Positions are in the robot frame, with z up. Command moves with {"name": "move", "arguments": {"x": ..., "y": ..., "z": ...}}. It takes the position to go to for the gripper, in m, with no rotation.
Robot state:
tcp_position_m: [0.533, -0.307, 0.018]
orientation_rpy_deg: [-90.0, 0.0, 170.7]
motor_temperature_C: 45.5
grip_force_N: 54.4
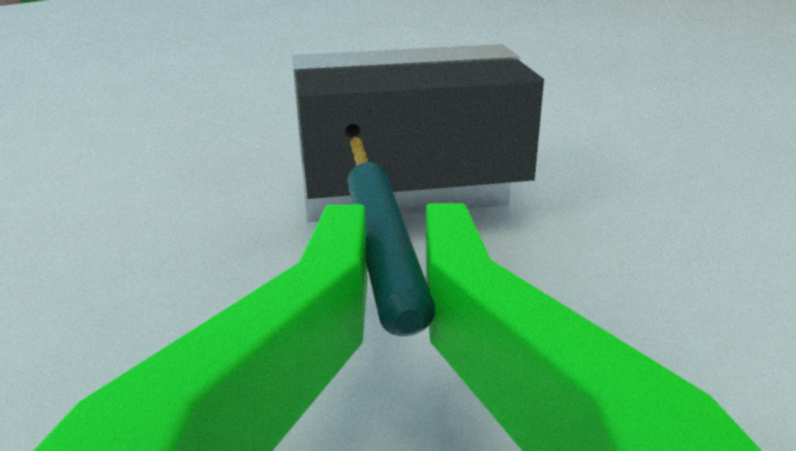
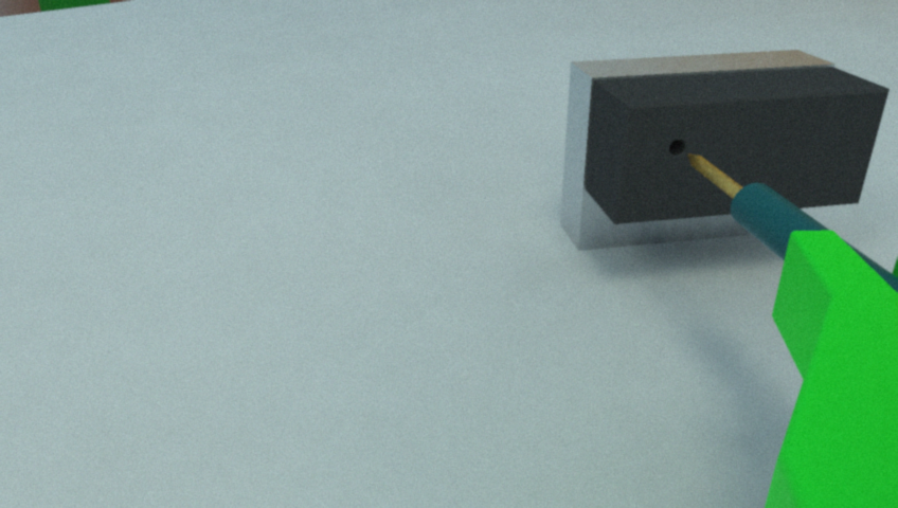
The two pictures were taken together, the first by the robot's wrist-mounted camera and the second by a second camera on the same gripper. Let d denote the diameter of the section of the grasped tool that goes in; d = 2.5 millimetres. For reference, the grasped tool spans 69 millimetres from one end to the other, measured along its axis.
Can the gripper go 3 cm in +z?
{"name": "move", "arguments": {"x": 0.533, "y": -0.307, "z": 0.048}}

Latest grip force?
54.4 N
